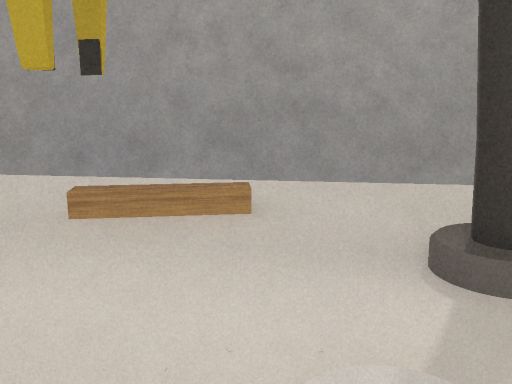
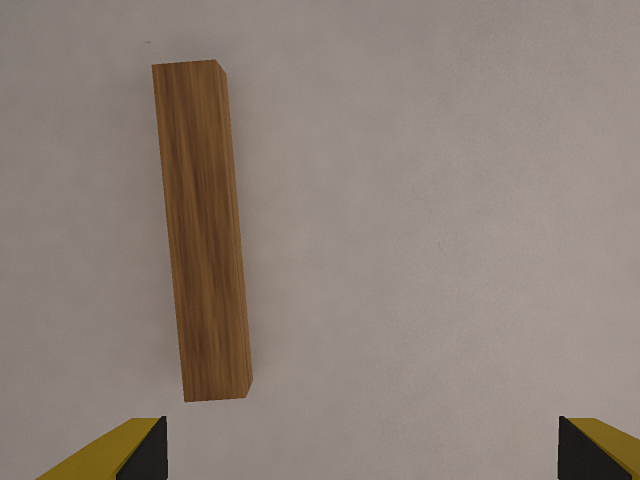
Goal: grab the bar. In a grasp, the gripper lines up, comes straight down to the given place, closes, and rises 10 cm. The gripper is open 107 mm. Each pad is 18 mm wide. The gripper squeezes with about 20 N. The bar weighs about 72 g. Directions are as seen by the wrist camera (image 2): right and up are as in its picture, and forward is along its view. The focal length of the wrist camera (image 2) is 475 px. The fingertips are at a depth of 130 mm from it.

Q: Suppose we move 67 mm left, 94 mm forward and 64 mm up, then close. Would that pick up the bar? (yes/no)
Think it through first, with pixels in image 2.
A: Open fingertips: [89, 225] and [315, 224]
Their height above the table: 27 mm
Way in: clear.
Between the pads: nothing. They close 3 mm short of it.
Answer: no

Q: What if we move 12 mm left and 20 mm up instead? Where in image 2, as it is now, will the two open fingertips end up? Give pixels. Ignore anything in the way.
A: [125, 374] and [514, 374]

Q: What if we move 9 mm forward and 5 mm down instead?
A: [176, 449] and [540, 449]

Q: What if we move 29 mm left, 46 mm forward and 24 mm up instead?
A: [128, 328] and [415, 327]
